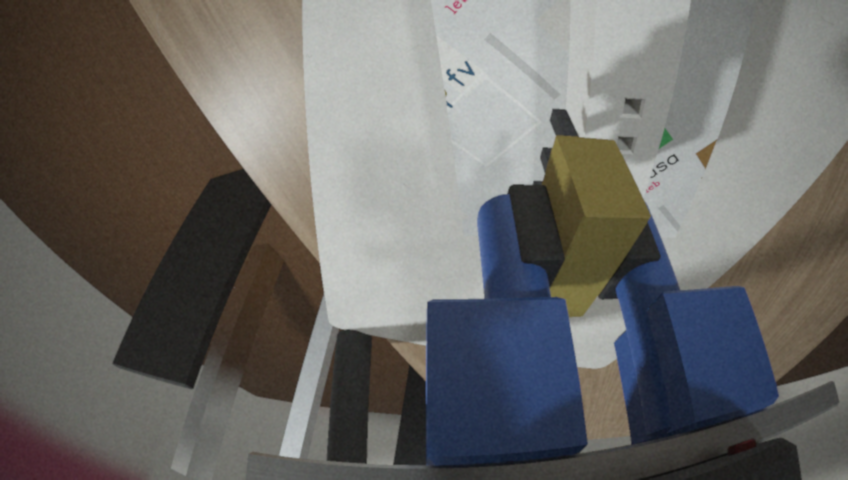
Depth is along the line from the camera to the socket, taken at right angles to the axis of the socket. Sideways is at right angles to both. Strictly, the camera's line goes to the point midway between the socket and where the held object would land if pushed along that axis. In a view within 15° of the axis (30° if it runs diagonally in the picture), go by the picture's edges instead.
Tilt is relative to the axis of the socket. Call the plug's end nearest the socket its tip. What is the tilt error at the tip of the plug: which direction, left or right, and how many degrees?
Left, 6°
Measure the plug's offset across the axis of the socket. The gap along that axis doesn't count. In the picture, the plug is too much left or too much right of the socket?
Too much left
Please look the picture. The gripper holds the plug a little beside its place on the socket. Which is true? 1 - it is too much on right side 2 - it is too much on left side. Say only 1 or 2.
2
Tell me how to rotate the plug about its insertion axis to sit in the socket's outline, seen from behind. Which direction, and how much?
Counterclockwise, 9 degrees
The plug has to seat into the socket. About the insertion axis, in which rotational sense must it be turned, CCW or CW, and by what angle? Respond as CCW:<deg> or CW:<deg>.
CCW:9
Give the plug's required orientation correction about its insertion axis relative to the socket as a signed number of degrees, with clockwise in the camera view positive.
-9°
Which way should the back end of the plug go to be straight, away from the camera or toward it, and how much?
Toward the camera, 5 degrees.
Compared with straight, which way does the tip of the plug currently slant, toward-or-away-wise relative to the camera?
Toward the camera
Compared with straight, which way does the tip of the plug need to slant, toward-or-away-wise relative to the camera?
Away from the camera
